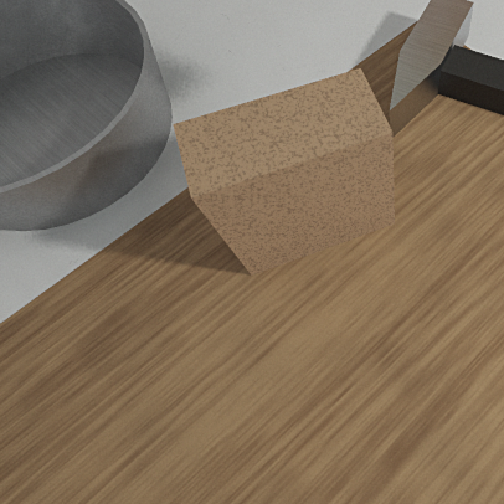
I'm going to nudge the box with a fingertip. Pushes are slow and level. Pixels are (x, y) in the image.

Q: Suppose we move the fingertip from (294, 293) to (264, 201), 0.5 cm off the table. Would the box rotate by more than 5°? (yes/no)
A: yes
